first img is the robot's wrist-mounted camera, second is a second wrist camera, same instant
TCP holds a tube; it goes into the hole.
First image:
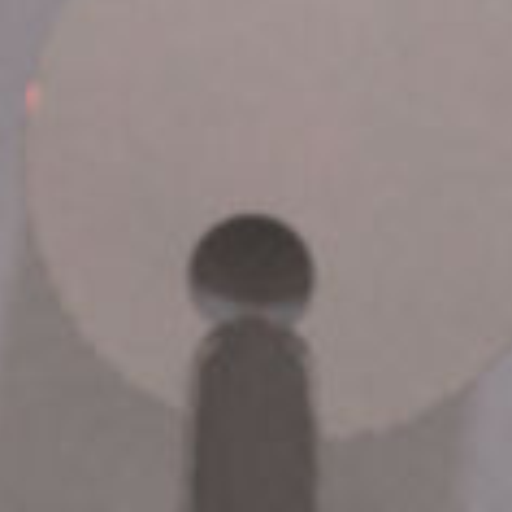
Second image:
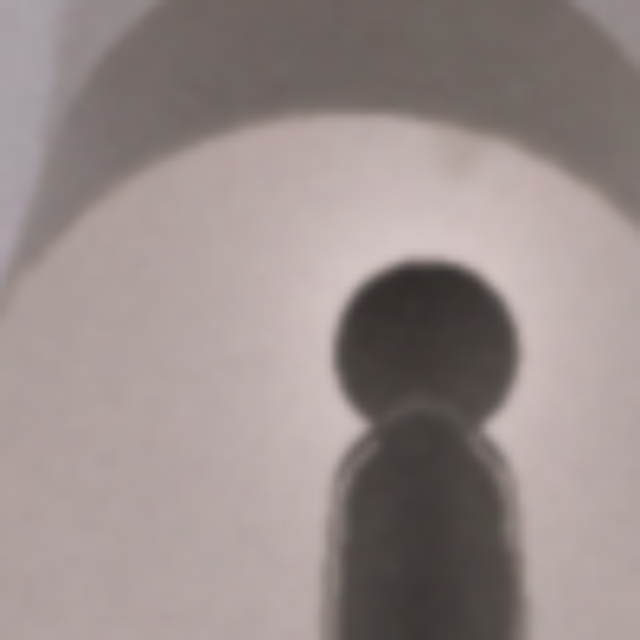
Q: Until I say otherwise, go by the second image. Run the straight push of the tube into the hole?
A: Yes. It's lined up and straight, so guide it straight in.
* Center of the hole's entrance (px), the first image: x=251, y=278
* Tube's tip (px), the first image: x=252, y=317
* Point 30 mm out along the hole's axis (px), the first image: x=250, y=411
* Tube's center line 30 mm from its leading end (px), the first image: x=252, y=466
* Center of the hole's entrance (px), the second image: x=426, y=351
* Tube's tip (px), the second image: x=424, y=410
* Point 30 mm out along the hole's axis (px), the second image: x=427, y=555
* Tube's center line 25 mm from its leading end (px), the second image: x=424, y=592
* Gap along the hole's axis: 9.8 mm
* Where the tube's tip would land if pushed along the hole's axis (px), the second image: x=424, y=351
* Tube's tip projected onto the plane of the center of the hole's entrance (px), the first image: x=252, y=278

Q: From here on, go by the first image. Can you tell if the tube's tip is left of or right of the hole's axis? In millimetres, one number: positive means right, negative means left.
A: +0.2

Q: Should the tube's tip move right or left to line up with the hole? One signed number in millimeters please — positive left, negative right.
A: +0.2
